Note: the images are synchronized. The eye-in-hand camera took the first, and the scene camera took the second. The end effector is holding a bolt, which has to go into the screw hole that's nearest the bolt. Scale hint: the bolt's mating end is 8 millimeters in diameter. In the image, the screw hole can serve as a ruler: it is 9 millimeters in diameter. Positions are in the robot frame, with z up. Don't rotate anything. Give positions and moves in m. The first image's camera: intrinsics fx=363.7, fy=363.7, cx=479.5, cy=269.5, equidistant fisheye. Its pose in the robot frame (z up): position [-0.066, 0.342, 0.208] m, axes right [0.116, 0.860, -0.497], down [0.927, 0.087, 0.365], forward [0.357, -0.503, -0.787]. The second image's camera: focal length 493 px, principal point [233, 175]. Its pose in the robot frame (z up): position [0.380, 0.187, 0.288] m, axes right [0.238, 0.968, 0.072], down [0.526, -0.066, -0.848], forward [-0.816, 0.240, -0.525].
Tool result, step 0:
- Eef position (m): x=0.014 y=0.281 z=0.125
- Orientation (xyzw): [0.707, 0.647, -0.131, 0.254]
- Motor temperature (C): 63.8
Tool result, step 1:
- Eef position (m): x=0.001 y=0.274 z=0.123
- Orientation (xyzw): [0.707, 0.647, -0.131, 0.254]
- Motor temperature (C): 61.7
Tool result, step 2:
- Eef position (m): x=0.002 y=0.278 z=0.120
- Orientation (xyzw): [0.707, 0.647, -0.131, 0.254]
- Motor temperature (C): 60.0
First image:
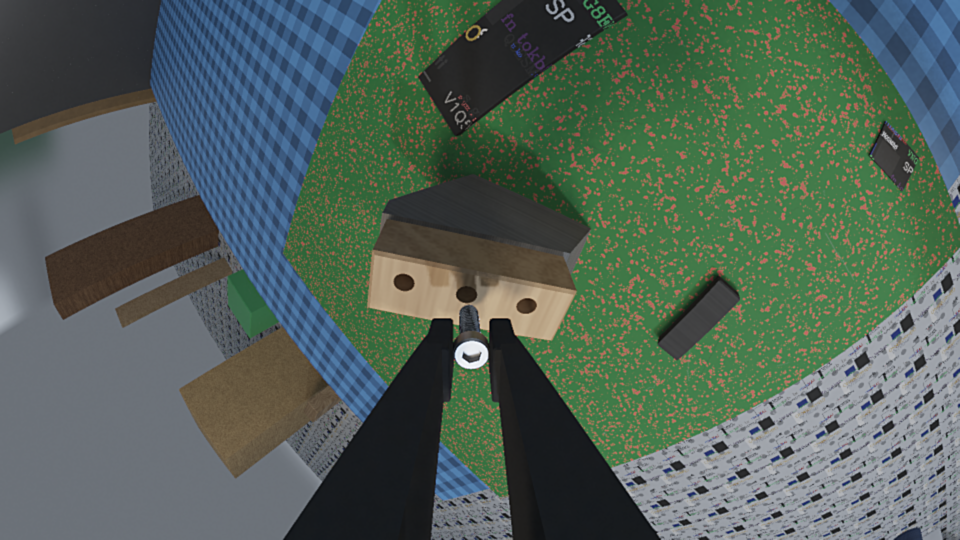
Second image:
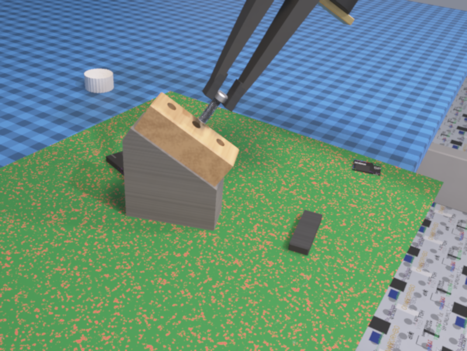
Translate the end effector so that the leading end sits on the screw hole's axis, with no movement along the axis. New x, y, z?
x=-0.001 y=0.278 z=0.121

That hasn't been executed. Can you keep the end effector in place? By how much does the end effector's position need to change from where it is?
x=0.000 y=0.000 z=0.000
